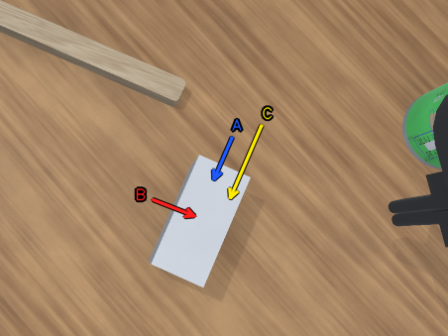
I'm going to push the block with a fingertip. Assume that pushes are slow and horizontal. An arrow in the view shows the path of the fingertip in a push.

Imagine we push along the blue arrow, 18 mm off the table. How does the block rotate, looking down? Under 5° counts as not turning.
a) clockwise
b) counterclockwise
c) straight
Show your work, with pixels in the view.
The push goes from (232, 137) to (214, 178).
In the view, it goes mostly down.
The center of mass is at (196, 221).
The push's line passes through the center of mass.
Pushing down, through the center of mass, slides it with almost no turn.
Answer: c
